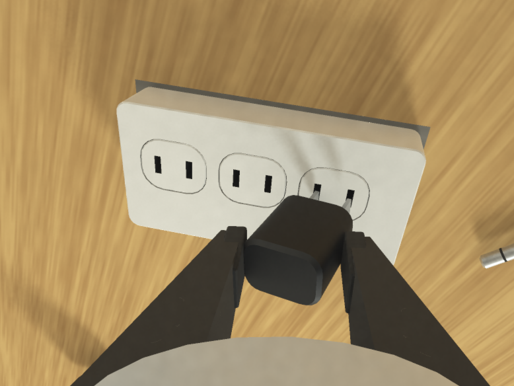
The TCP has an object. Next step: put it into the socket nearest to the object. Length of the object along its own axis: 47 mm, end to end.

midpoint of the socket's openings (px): (333, 195)
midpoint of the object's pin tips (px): (332, 201)
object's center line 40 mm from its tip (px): (288, 262)
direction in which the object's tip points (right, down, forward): [0.42, -0.54, 0.73]
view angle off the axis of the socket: 28 degrees
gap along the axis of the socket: 3.4 mm
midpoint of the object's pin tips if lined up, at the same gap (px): (332, 199)
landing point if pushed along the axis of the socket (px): (333, 197)
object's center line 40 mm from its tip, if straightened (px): (322, 264)
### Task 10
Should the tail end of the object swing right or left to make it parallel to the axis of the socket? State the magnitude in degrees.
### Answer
right, 15 degrees
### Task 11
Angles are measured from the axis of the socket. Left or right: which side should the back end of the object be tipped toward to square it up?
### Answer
Right
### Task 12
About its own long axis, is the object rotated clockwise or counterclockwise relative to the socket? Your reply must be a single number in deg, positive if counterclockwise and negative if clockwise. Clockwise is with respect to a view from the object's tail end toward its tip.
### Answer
5
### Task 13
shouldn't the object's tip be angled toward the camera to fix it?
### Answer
no
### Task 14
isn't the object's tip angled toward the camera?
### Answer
yes
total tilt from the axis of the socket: 16 degrees
